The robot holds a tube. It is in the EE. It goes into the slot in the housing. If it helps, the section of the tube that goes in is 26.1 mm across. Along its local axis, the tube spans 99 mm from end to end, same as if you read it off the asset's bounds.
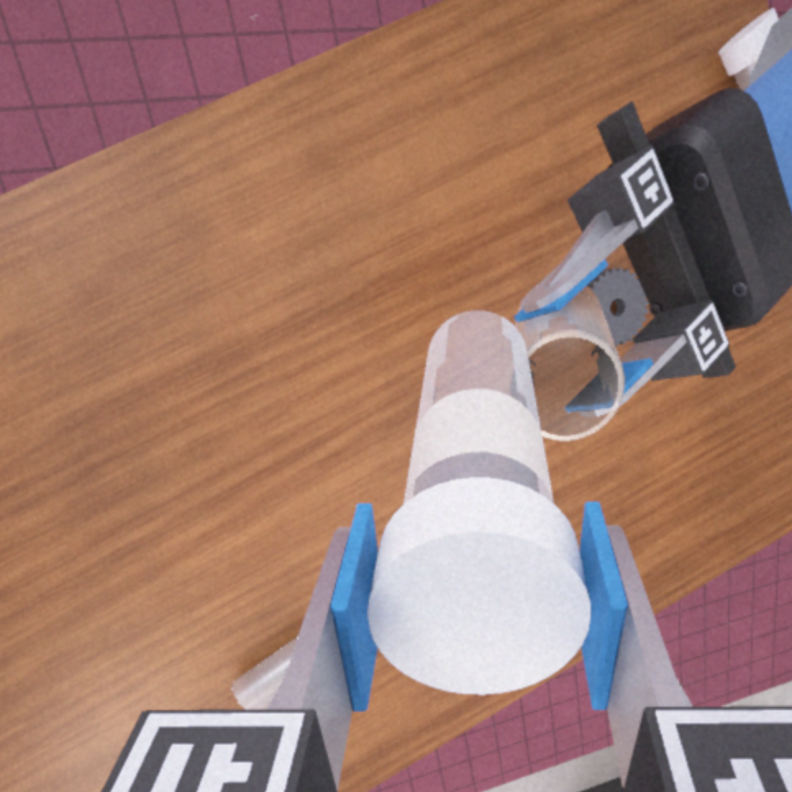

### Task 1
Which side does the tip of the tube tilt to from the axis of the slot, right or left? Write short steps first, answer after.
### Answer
Tip at (477, 360)
50 mm back along its center line: (478, 453)
If it were straight, that would be at (460, 442)
The difference has a component of 17.4 px right
At about 4.98 px/mm, that's 17.4 / 4.98 = 3.5 mm
Its tail end leans asin(3.5 / 50) = 4° that way, so its tip points left
Final answer: Left

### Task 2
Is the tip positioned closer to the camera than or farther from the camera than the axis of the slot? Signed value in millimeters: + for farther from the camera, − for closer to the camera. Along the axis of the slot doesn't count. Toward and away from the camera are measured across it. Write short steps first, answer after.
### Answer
Tip at (477, 360), slot at (567, 388)
Gap along the axis ≈ 1.1 mm
Pushed straight in, it lands at (477, 359)
Its miss has a component of 28.4 px closer to the camera
Scale that way ≈ 3.73 px/mm
Offset = 28.4 / 3.73 = 7.6 mm
Final answer: -7.6

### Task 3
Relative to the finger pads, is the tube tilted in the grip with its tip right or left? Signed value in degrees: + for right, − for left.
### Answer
0

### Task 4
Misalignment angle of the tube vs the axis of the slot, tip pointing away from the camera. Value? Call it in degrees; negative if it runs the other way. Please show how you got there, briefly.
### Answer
Tip at (477, 360)
50 mm back along its center line: (478, 453)
If it were straight, that would be at (460, 442)
The difference has a component of 11.9 px farther from the camera
At about 4.61 px/mm, that's 11.9 / 4.61 = 2.6 mm
Its tail end leans asin(2.6 / 50) = 3° that way, so its tip points closer to the camera
Final answer: -3
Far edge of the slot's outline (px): (563, 436)
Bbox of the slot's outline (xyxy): [517, 337, 618, 435]
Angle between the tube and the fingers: 0°
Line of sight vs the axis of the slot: 20°
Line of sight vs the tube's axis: 21°
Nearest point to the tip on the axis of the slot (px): (567, 390)
